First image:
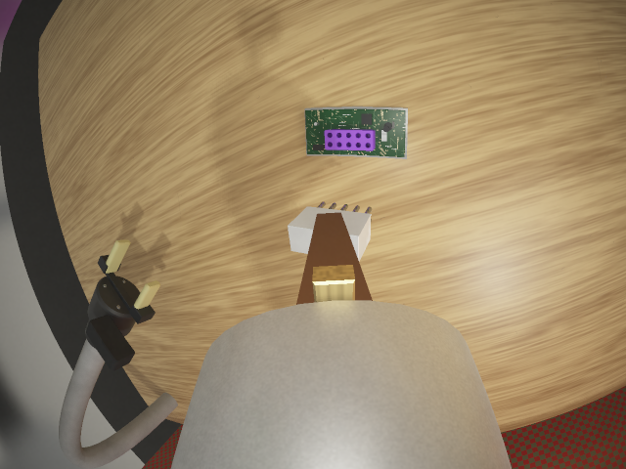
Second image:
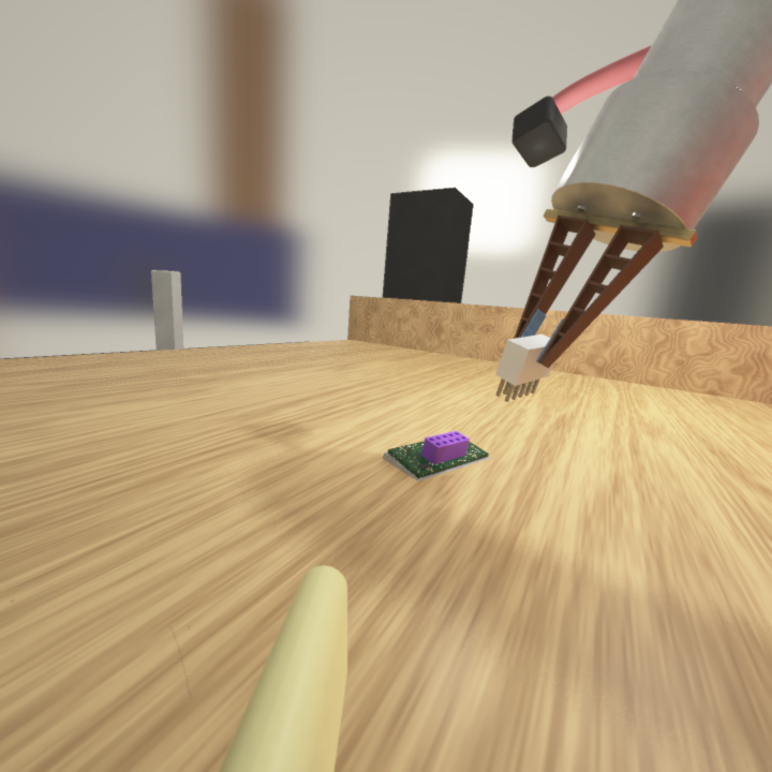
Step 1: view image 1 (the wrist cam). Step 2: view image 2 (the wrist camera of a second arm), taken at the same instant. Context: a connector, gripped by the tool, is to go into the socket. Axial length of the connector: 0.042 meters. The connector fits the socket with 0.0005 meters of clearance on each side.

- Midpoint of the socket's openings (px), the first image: (348,140)
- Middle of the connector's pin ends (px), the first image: (346,211)
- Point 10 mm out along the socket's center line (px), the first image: (346,141)
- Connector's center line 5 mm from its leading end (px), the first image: (343,214)
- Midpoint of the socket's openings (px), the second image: (447,438)
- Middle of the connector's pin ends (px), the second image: (515,394)
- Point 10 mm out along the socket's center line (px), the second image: (450,428)
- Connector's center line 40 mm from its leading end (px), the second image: (534,344)
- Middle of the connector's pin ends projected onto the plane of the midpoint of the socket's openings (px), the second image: (494,461)
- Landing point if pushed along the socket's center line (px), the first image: (359,190)

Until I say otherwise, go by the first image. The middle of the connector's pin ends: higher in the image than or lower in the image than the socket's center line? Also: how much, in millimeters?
Lower, 42.3 mm

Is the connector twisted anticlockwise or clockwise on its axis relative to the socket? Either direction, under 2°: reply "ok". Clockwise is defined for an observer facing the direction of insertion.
ok

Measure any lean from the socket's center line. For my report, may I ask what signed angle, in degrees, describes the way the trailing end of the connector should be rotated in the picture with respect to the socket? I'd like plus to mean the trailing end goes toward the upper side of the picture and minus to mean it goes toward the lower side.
+7°

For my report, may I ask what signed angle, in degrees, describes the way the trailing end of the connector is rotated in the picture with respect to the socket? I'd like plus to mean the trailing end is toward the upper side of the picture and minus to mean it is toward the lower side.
-7°

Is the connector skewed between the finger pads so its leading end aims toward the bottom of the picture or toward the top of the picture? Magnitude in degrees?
0°

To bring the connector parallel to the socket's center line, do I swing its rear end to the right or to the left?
Right

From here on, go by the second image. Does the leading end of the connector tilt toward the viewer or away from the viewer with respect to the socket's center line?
Away

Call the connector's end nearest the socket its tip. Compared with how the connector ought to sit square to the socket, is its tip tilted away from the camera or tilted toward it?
Away from the camera

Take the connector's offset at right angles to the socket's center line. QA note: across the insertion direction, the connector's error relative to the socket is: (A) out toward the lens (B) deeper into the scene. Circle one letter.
A

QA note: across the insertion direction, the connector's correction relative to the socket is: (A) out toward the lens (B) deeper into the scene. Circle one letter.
B
